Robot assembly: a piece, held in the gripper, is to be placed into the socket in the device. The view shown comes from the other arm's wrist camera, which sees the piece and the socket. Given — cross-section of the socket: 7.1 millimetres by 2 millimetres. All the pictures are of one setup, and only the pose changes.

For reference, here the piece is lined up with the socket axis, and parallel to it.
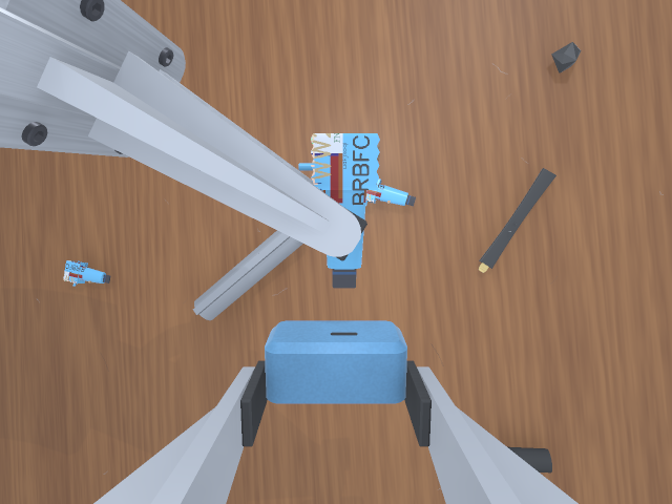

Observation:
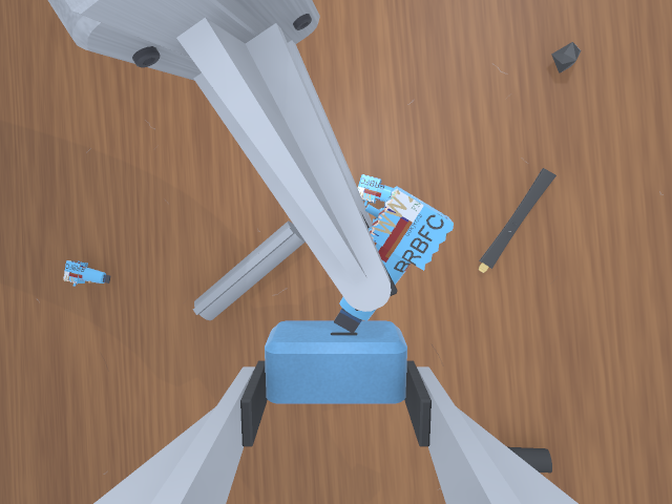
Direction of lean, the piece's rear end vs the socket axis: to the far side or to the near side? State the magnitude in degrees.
near side, 8 deg
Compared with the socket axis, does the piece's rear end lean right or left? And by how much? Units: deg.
right, 30 deg
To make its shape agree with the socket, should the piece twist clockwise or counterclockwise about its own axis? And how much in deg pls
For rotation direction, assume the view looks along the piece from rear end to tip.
counterclockwise, 4 deg

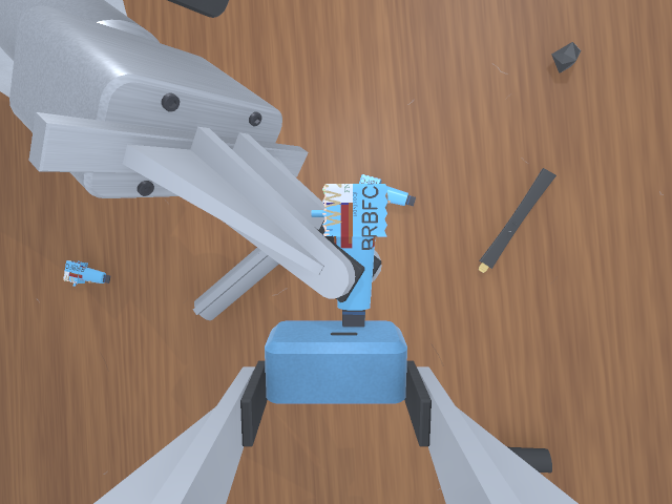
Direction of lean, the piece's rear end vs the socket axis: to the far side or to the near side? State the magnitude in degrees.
far side, 1 deg
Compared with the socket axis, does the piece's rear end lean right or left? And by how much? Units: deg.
0 deg
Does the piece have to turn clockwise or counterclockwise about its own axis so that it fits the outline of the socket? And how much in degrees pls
counterclockwise, 2 deg

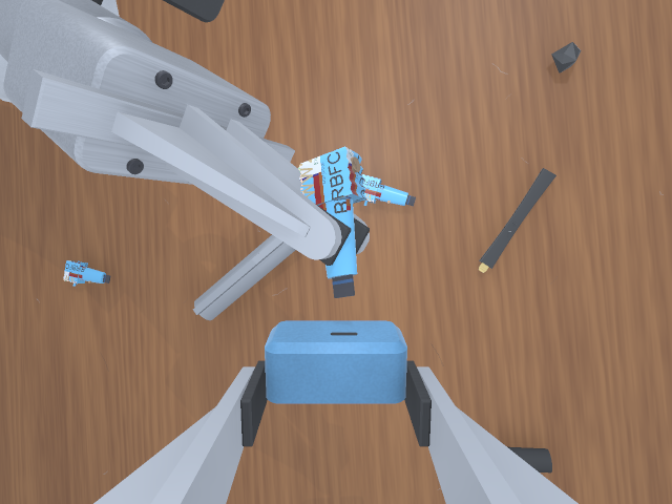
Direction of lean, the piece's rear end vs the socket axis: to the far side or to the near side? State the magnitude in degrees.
far side, 21 deg
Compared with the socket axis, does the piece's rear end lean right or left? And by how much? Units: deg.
left, 7 deg
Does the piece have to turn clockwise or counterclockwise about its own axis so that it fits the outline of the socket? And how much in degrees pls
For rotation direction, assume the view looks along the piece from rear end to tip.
counterclockwise, 32 deg

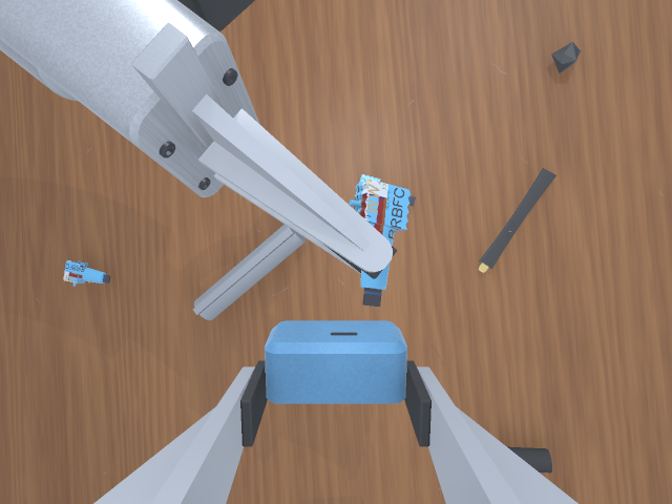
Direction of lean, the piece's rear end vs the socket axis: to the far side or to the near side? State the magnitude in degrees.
far side, 18 deg
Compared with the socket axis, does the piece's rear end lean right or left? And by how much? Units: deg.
right, 5 deg
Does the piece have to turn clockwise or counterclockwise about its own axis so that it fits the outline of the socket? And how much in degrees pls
clockwise, 26 deg

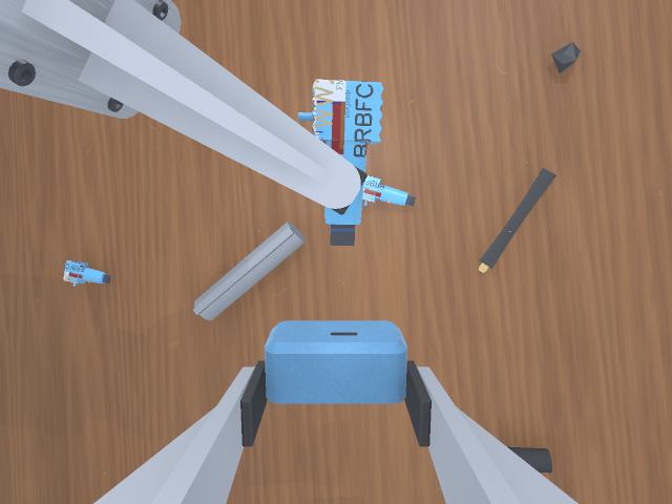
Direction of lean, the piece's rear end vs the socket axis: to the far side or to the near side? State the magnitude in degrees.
far side, 2 deg
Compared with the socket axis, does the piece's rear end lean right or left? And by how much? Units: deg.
right, 1 deg
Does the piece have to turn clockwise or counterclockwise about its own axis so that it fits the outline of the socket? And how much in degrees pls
clockwise, 5 deg

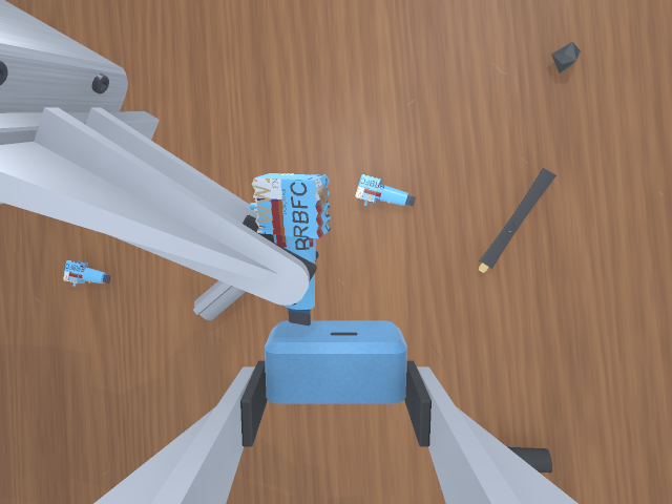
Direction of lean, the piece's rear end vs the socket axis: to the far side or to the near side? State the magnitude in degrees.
near side, 9 deg
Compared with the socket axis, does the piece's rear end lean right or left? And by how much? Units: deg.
left, 2 deg
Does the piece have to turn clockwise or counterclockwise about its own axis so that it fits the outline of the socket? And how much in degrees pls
counterclockwise, 21 deg

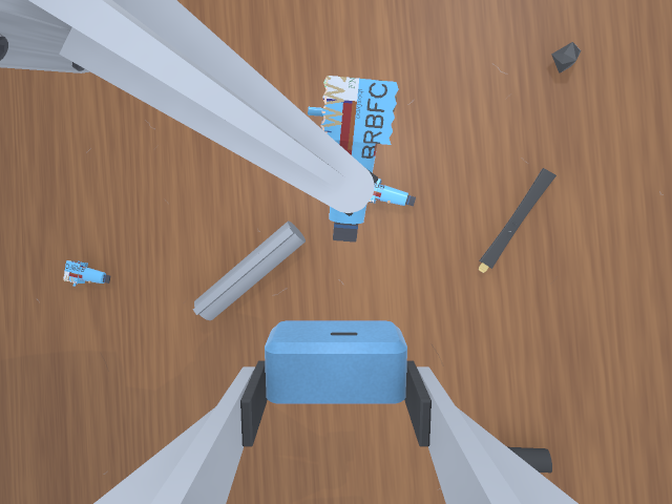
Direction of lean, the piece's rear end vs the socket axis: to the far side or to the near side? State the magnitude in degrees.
near side, 10 deg
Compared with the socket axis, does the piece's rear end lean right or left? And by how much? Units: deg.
right, 5 deg
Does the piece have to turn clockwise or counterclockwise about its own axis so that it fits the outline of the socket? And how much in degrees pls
clockwise, 1 deg
